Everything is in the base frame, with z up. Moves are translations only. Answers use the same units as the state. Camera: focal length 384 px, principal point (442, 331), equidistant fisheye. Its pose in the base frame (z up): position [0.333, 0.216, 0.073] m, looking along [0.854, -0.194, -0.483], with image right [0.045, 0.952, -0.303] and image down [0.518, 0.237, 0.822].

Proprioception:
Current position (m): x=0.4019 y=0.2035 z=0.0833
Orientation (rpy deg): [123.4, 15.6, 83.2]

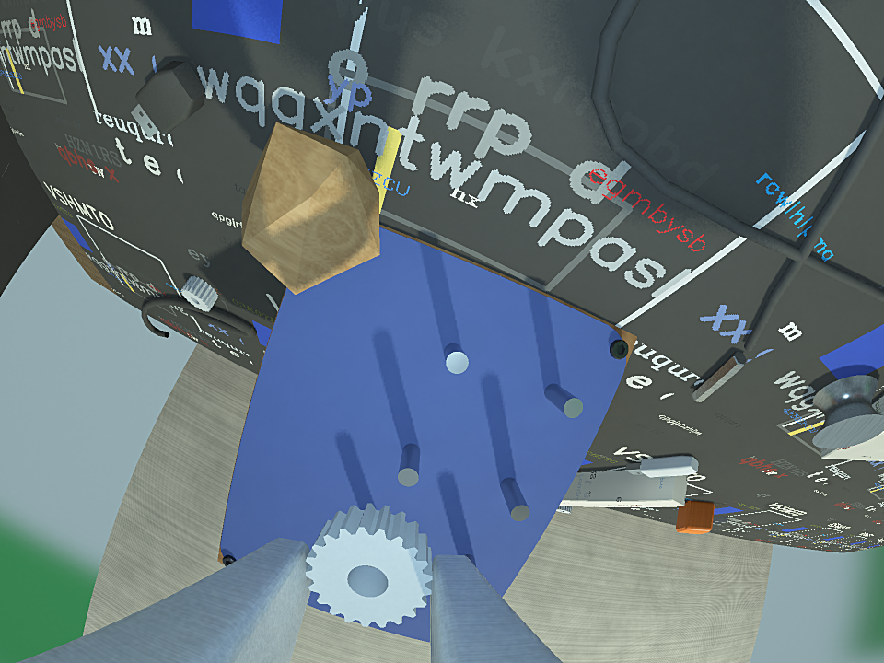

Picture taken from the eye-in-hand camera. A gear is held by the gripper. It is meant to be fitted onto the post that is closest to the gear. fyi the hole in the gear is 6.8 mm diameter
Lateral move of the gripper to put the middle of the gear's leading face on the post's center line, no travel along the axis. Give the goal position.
x=0.4018 y=0.2079 z=0.0812
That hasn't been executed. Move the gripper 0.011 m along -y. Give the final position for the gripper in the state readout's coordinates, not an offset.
x=0.4019 y=0.1925 z=0.0833
